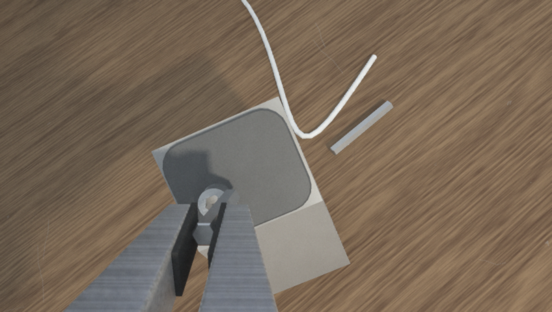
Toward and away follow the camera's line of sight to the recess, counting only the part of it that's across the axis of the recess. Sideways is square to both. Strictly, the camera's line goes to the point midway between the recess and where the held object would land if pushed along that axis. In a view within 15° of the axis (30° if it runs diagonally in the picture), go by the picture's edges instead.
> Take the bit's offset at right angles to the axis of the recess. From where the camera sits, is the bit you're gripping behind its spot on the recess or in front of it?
In front

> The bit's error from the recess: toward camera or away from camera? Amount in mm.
Toward camera, 7.0 mm.

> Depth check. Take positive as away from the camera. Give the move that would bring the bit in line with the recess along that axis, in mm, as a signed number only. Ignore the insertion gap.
+7.0

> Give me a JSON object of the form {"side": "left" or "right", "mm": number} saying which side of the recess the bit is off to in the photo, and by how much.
{"side": "right", "mm": 5.1}

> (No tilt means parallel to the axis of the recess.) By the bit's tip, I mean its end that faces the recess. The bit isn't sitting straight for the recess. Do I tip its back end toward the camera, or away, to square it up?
Away

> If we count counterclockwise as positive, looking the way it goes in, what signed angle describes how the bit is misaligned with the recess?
-23°

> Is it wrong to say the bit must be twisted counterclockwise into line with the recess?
No

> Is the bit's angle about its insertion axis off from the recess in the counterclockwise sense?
No.

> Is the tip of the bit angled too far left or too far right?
Too far right
